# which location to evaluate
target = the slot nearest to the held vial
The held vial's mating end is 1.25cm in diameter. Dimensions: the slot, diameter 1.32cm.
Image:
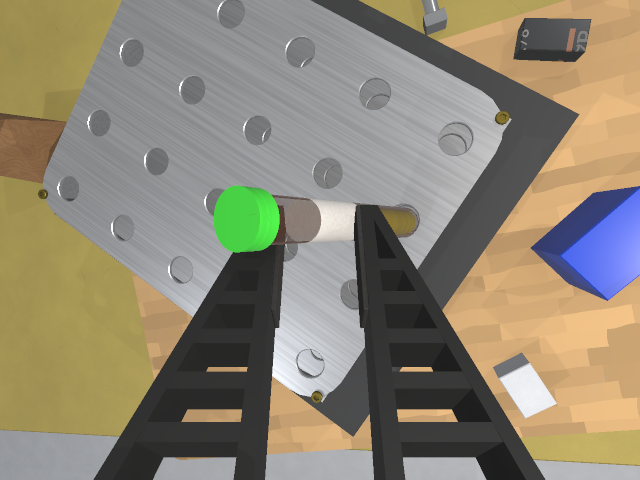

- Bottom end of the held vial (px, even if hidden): x=405, y=222
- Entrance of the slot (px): x=403, y=219
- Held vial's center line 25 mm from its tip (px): x=378, y=222
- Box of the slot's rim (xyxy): [387, 204, 418, 235]
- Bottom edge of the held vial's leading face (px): x=404, y=235
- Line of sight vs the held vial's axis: 23°
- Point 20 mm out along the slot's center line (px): x=400, y=220
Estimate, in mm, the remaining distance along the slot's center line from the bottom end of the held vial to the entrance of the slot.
Unclear from nearly end-on: about 0 to 12 mm. A side view would settle it.
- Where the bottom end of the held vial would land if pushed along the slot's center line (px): x=405, y=222
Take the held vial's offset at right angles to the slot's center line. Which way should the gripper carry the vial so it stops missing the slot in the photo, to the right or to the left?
It should carry it to the left.
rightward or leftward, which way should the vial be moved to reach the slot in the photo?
leftward
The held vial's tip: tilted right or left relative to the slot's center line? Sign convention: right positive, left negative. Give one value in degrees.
21
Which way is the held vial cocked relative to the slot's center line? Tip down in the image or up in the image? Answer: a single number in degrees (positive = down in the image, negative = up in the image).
1
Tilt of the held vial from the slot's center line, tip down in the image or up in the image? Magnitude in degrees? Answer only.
1° down
